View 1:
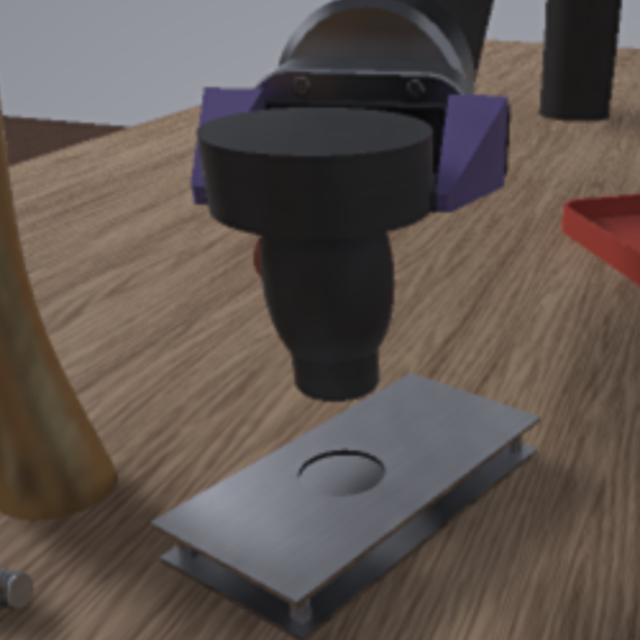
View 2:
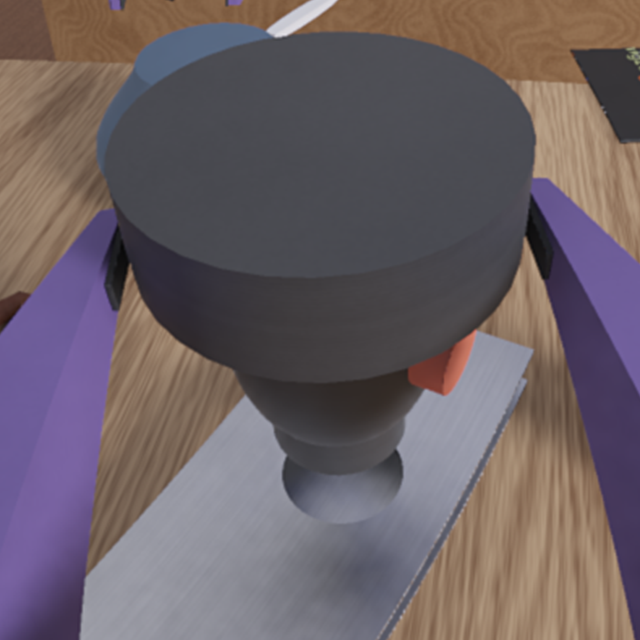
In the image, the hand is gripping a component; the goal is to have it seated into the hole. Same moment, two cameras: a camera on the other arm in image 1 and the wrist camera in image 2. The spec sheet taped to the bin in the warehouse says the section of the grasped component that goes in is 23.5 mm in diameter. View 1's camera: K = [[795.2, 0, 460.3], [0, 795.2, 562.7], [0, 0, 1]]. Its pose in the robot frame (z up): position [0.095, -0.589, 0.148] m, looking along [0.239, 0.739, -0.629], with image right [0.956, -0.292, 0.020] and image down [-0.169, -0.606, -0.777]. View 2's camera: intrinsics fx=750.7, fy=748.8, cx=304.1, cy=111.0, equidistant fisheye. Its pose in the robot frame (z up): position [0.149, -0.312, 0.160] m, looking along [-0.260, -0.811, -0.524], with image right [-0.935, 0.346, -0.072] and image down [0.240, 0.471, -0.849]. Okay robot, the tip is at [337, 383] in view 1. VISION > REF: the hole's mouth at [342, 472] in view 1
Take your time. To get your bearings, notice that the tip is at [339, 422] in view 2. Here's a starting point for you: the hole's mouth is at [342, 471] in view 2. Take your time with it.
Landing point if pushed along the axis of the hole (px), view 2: [344, 491]
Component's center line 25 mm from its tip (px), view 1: [330, 294]
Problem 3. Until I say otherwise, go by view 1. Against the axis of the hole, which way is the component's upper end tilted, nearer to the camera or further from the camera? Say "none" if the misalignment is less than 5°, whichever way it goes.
none
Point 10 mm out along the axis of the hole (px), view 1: [339, 442]
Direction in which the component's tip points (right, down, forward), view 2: [0.07, 0.85, 0.52]
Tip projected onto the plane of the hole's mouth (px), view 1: [344, 462]
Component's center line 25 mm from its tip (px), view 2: [333, 332]
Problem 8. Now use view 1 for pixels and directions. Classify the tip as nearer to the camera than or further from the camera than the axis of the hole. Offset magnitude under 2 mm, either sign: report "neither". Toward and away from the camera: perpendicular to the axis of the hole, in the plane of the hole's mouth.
Further
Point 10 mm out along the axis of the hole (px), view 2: [340, 446]
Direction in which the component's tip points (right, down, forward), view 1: [-0.02, 0.78, 0.63]
